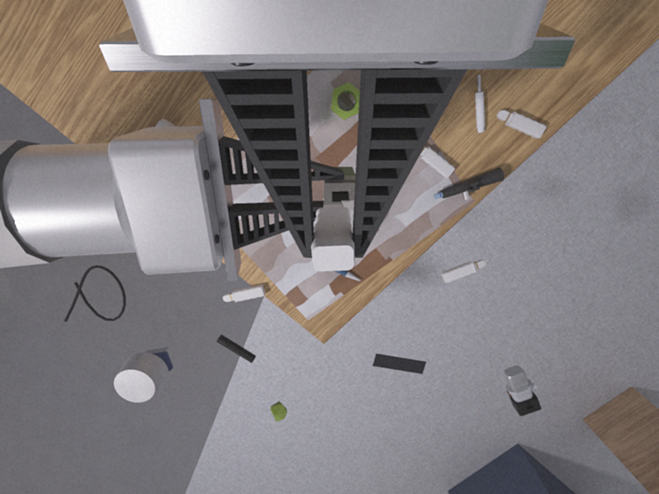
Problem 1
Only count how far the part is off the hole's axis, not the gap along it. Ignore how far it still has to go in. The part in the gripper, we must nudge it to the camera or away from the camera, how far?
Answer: Away from the camera, 2.1 mm.
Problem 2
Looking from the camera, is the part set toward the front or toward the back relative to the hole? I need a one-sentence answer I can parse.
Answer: It is set toward the front.
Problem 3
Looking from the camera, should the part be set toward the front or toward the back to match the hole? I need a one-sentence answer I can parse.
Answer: It should be set toward the back.
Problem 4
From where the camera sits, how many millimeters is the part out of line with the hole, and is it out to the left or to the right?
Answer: 4.6 mm, to the left
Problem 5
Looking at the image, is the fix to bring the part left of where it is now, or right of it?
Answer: The fix is to bring it right.
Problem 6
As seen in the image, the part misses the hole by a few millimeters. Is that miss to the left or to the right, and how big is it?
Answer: To the left, 4.6 mm
